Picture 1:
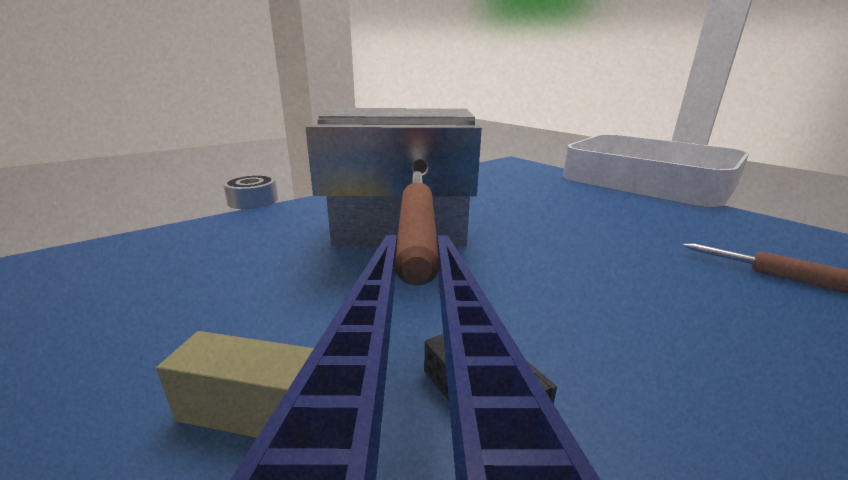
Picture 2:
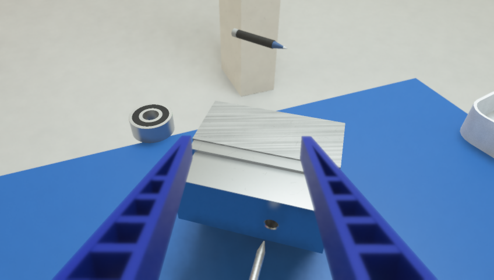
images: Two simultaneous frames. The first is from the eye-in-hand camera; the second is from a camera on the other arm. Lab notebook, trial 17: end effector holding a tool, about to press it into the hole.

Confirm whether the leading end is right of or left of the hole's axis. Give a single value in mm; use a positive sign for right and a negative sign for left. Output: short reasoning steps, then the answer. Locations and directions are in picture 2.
Leading end at (264, 241), hole at (271, 224)
Gap along the axis ≈ 11.1 mm
Pushed straight in, it lands at (268, 223)
Its miss has a component of 2.4 px left
Scale that way ≈ 1.9 px/mm
Offset = 2.4 / 1.9 = 1.3 mm
Final answer: -1.3
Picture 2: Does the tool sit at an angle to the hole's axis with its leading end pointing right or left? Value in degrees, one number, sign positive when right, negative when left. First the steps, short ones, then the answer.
Leading end at (264, 241)
10 mm back along its center line: (259, 258)
If it were straight, that would be at (259, 258)
The difference has a component of 0.0 px left
At about 2.07 px/mm, that's 0.0 / 2.07 = 0.0 mm
Its back end leans asin(0.0 / 10) = 0° that way
Final answer: 0
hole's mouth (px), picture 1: (419, 167)
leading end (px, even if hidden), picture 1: (417, 172)
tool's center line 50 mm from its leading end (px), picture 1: (417, 208)
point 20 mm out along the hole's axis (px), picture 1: (420, 178)
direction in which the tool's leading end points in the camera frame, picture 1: [0.00, -0.42, 0.91]
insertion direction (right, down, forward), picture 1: [0.00, -0.42, 0.91]
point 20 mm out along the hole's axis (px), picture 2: (262, 257)
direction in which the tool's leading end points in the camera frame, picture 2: [0.27, -0.63, 0.73]
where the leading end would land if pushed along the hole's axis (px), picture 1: (417, 166)
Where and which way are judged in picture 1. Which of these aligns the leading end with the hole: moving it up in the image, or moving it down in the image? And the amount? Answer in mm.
down, 0.5 mm
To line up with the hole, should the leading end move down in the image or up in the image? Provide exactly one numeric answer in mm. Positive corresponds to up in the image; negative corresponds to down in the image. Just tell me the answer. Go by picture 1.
-0.5
